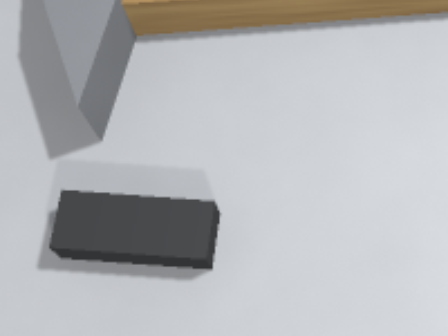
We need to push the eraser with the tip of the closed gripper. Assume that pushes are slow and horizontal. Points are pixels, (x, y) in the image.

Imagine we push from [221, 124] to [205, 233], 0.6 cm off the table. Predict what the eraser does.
It slides, and turns clockwise by about 35° (seen from above).
